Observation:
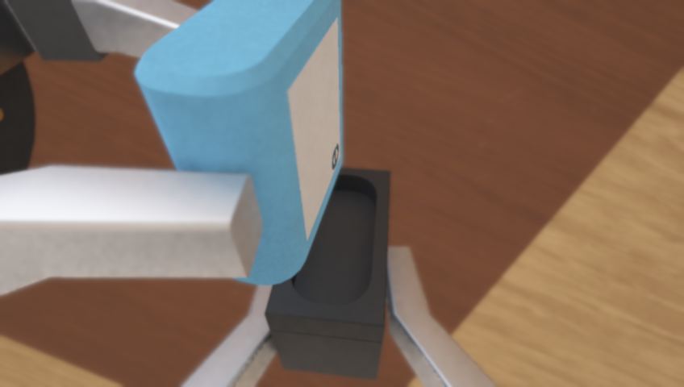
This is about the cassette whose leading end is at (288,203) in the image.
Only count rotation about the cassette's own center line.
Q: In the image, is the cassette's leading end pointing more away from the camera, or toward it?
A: away
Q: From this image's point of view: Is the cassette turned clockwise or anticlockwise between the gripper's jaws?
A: clockwise
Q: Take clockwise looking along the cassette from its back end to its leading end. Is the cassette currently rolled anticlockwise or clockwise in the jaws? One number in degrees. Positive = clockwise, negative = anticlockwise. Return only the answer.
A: 9
